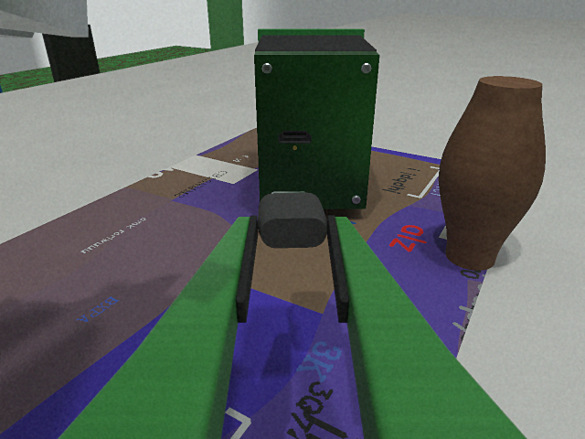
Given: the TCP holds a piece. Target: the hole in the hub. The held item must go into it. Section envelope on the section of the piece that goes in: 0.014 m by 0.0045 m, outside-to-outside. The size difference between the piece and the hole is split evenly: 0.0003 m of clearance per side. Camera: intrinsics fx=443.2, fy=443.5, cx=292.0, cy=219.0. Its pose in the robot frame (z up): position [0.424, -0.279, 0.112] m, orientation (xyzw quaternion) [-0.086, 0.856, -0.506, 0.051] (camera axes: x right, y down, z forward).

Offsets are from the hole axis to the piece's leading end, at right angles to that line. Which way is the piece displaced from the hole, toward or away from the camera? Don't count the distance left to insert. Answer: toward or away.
toward

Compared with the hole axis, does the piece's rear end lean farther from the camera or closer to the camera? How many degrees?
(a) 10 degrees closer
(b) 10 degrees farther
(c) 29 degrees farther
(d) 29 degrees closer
a

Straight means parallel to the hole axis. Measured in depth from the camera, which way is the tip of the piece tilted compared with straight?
Away from the camera

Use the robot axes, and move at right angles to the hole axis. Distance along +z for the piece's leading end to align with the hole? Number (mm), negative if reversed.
-5

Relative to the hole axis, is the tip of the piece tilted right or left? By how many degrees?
3 degrees left

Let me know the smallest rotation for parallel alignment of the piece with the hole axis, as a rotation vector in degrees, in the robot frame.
[-9, -2, -3]

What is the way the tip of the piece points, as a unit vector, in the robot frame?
[0.24, -0.96, -0.17]

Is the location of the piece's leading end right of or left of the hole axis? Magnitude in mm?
2 mm left

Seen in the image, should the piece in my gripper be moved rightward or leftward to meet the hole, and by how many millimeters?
Rightward, 2 mm

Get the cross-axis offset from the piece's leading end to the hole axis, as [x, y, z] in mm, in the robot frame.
[-2.3, -0.5, -4.7]
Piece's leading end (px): (288, 198)
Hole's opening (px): (294, 137)
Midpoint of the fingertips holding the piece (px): (292, 224)
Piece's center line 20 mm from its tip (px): (291, 218)
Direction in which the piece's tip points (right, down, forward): [-0.05, -0.33, 0.94]
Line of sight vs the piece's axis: 17 degrees
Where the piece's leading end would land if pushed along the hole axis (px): (289, 127)
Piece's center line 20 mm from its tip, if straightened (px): (288, 229)
